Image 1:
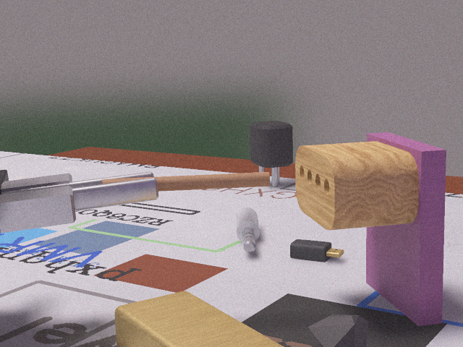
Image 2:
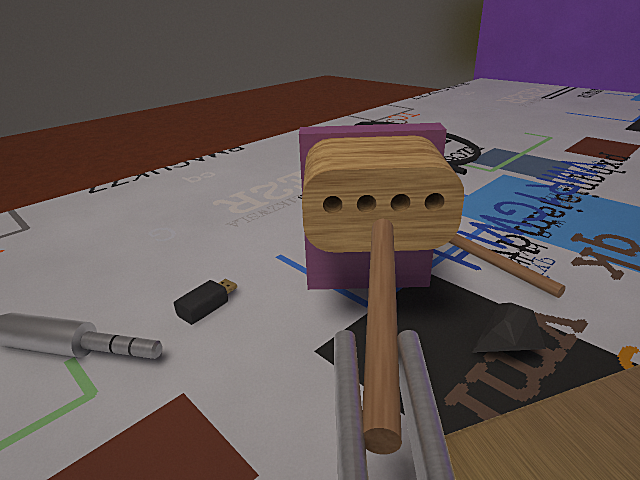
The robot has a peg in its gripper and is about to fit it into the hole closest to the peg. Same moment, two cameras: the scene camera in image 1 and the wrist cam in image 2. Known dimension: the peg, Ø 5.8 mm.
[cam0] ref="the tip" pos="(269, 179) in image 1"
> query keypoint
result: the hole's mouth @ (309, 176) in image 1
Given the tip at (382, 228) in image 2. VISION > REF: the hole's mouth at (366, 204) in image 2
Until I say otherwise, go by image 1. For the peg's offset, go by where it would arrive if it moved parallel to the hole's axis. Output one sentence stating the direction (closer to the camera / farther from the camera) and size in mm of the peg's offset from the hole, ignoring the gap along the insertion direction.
The peg is 2.8 mm closer to the camera.

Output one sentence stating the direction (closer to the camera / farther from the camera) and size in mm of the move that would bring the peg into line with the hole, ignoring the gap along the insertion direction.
Move it 2.8 mm farther from the camera.

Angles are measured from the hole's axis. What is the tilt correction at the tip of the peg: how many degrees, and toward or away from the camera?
7° away from the camera

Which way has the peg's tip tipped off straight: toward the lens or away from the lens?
Toward the lens, by 7°.

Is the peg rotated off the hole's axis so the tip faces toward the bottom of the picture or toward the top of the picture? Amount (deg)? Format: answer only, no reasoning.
Down, 1 deg
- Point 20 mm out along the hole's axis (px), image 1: (262, 180)
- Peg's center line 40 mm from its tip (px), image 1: (169, 183)
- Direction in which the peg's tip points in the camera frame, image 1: [1.00, -0.04, 0.08]
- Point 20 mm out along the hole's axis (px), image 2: (373, 234)
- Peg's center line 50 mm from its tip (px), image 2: (381, 360)
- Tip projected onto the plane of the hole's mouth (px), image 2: (375, 201)
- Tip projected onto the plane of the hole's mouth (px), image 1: (311, 176)

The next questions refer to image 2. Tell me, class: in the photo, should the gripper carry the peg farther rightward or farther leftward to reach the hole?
It should carry it farther leftward.

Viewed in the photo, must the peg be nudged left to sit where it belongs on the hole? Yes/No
Yes
